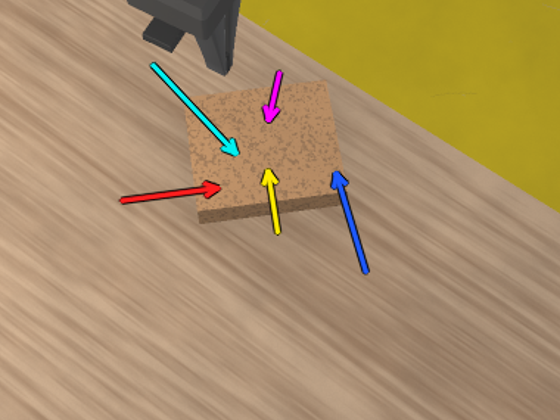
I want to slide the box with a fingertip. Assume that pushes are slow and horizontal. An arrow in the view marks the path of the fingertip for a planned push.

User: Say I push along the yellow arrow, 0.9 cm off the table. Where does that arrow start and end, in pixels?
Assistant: From (277, 232) to (268, 171)

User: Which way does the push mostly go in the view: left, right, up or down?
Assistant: up

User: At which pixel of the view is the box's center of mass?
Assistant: (263, 150)

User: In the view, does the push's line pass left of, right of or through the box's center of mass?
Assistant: Through it

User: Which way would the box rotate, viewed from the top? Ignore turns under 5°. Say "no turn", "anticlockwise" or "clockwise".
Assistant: no turn
